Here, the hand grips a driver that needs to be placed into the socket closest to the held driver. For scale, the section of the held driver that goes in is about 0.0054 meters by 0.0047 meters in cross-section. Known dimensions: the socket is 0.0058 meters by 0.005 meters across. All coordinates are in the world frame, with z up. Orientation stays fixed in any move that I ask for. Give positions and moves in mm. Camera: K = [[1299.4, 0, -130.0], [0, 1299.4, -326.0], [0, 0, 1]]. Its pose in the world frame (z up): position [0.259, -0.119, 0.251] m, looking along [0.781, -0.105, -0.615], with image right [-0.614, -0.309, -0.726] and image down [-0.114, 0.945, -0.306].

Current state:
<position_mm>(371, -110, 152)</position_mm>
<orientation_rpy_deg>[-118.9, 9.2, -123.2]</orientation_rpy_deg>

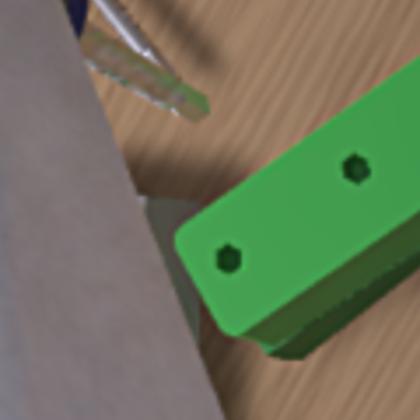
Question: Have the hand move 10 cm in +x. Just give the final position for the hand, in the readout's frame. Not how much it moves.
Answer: (471, -110, 152)

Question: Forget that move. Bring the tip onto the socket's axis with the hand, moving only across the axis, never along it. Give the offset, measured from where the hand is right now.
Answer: (-3, -4, -1)
